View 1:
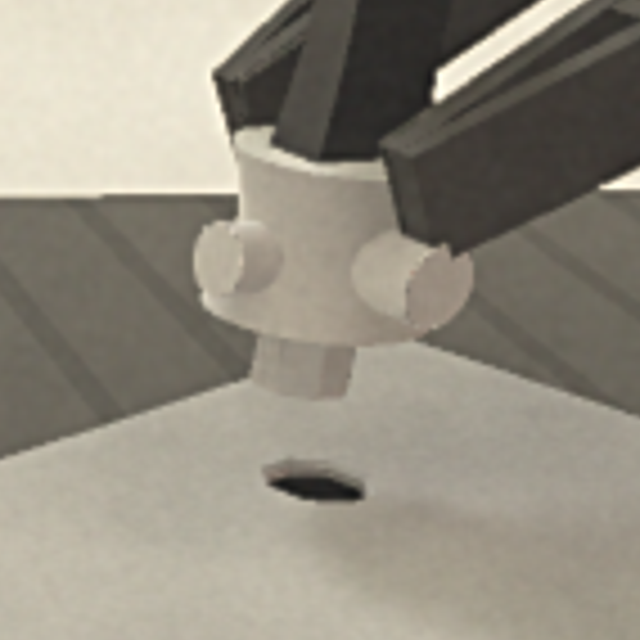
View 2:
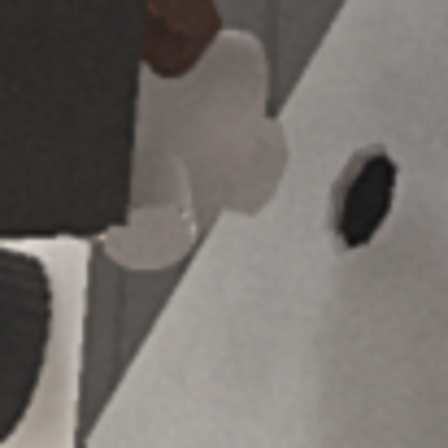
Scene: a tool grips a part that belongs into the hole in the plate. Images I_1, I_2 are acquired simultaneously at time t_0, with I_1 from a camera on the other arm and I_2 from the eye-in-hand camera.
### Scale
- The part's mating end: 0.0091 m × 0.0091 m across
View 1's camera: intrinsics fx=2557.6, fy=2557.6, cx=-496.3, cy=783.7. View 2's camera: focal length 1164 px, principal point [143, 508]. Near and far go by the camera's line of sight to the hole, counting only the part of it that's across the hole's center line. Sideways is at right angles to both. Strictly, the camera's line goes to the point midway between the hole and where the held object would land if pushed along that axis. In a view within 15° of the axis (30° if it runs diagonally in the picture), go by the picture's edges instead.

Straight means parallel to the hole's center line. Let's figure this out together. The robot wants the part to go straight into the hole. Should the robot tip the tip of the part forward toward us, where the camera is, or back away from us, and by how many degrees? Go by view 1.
Back away from us, 3 degrees.
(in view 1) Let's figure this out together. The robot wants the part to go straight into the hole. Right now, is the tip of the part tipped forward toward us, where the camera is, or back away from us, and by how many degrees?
Forward toward us, 3 degrees.
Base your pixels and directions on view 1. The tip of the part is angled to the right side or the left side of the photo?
It is angled to the left side.
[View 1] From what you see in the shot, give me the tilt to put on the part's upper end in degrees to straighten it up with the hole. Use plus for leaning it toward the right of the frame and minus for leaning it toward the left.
-2°
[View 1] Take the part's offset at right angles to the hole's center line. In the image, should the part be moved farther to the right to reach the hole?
Yes
